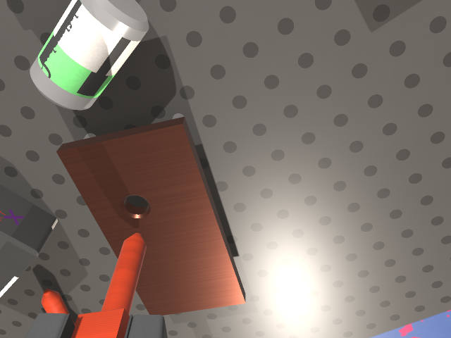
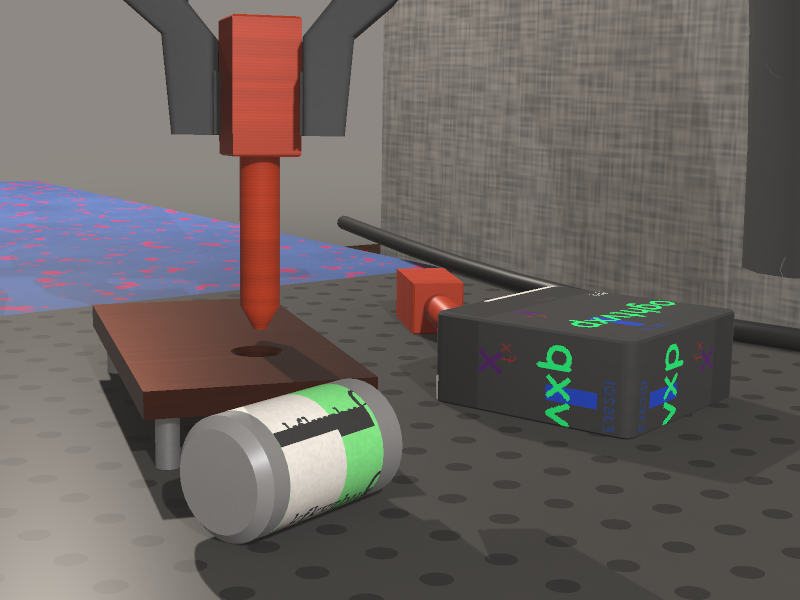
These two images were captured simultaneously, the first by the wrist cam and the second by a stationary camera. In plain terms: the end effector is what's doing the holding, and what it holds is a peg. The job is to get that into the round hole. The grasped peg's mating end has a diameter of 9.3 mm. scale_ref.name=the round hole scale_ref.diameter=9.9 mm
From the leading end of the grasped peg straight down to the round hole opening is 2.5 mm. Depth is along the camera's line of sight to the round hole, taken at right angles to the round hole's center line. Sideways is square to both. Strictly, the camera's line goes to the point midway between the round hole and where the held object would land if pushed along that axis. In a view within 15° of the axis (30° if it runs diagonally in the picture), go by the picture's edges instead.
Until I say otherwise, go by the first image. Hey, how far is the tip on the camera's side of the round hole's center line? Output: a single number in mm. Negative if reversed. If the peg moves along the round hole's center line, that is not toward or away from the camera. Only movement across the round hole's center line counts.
-12.4
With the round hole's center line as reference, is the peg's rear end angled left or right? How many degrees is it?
right, 1°
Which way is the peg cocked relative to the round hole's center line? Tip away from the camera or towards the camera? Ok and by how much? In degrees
towards, 3°
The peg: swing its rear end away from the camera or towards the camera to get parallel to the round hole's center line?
towards
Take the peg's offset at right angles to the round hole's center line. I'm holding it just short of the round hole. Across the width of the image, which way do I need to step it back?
To the left.
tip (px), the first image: [137, 235]
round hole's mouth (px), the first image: [135, 206]
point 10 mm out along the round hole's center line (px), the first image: [129, 223]
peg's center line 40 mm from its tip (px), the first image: [112, 322]
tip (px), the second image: [260, 328]
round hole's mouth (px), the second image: [257, 351]
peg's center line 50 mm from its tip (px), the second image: [259, 114]
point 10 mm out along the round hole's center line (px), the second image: [257, 307]
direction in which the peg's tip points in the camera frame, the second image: [-0.01, 0.99, 0.13]
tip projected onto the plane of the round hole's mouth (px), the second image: [260, 339]
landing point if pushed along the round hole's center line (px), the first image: [139, 231]
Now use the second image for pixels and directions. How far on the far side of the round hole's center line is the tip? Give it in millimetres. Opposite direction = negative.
13.1
